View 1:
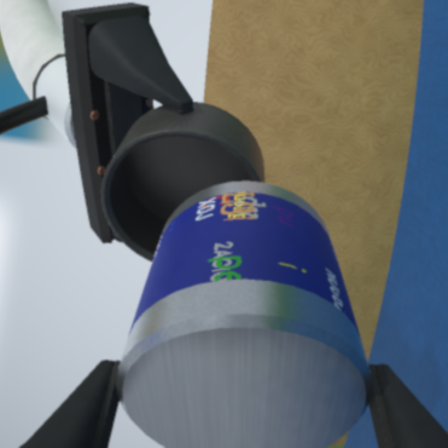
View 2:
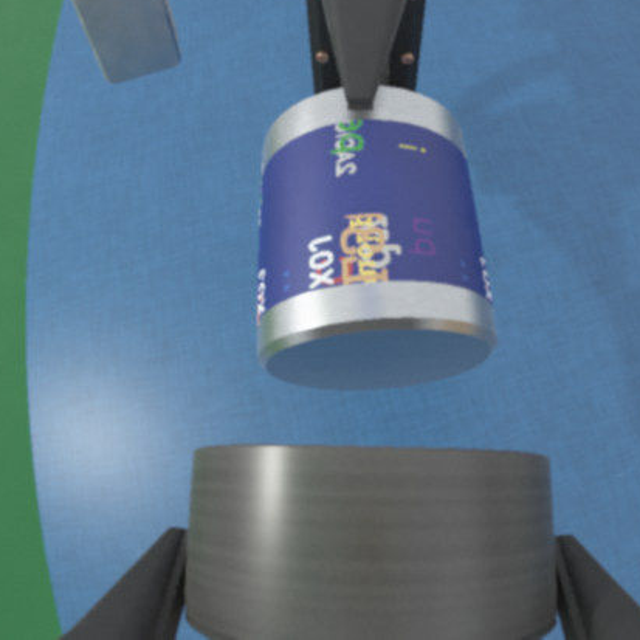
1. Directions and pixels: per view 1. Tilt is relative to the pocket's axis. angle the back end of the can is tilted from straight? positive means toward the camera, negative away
+5.4°
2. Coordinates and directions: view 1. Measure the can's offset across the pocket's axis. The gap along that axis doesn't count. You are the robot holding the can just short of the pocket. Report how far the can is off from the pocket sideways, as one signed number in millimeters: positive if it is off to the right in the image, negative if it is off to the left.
+27 mm
